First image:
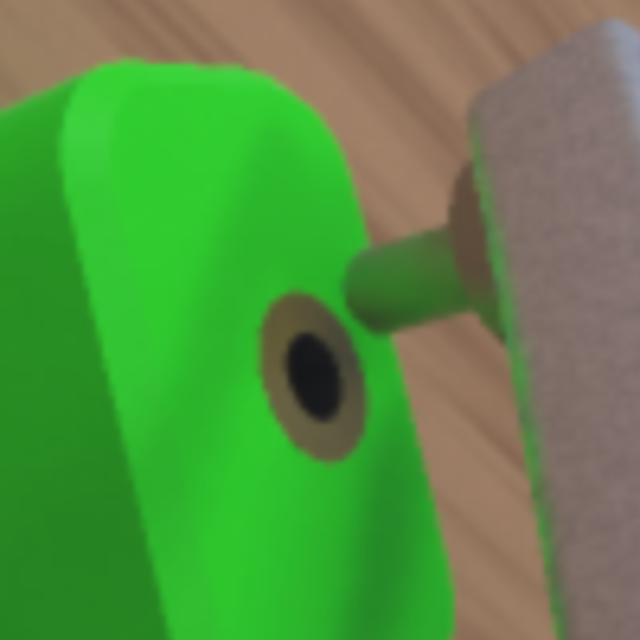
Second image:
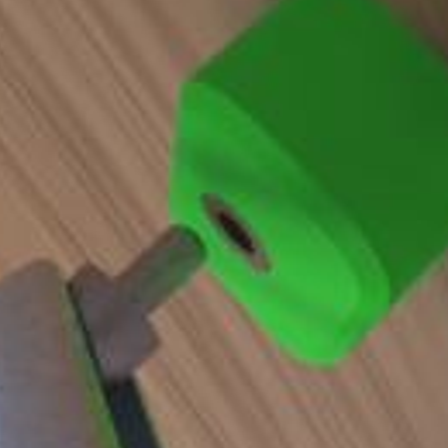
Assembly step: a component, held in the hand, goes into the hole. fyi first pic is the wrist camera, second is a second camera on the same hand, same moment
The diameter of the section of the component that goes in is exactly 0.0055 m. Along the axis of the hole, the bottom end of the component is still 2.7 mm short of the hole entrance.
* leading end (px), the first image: (362, 296)
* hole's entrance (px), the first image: (314, 377)
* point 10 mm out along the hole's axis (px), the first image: (447, 335)
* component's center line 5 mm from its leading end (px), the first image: (426, 277)
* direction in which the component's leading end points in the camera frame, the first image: [-0.72, 0.26, 0.64]
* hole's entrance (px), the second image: (236, 232)
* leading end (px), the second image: (194, 238)
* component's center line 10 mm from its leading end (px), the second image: (129, 299)
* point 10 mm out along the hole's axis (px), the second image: (168, 294)
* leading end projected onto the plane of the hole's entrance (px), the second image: (211, 222)
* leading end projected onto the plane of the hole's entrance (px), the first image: (327, 307)
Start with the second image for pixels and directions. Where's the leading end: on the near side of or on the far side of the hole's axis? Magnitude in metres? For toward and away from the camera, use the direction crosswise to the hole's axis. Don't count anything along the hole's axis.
0.005 m to the far side
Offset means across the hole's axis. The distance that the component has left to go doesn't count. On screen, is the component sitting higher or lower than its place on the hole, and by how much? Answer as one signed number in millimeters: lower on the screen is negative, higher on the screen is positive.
+3 mm
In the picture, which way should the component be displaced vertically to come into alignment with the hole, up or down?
Down
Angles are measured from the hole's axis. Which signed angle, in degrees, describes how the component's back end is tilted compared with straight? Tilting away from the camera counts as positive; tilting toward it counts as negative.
-2.3°
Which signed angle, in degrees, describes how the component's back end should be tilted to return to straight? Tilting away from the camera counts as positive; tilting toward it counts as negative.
+2.3°
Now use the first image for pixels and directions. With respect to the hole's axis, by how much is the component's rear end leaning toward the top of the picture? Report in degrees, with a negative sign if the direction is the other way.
-1.8
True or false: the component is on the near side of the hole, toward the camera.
False
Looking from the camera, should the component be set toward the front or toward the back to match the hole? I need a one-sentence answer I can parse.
It should be set toward the front.
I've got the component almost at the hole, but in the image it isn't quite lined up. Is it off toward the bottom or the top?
top
